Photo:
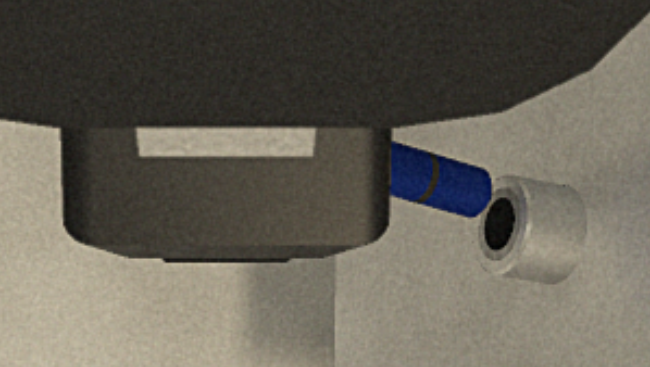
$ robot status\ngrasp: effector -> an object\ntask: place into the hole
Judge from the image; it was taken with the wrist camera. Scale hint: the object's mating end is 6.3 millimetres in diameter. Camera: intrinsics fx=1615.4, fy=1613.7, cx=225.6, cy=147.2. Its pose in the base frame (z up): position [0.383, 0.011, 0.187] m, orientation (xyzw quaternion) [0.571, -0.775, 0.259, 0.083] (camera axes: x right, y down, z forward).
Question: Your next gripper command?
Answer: Tilt the object's tail end 4° down in the image and 5° away from the camera, pivoting on its tip. Shift the object 3 mm down in the image and 1 mm towards the camera. Then guide it straight in.

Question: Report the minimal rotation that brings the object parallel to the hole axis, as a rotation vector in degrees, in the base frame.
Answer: [-6, 3, 2]

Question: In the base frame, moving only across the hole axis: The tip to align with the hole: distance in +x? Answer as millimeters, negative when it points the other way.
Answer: -3

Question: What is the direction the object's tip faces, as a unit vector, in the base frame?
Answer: [-0.43, -0.90, -0.11]

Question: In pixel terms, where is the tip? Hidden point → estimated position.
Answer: [480, 194]

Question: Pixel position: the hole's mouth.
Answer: [499, 224]

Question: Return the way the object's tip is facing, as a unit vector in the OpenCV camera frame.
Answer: [0.85, 0.24, 0.47]

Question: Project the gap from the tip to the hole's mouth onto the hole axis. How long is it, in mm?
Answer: 3 mm

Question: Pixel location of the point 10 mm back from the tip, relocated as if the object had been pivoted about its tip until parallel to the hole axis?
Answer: [410, 180]

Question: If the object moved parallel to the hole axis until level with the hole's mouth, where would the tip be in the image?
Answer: [498, 198]
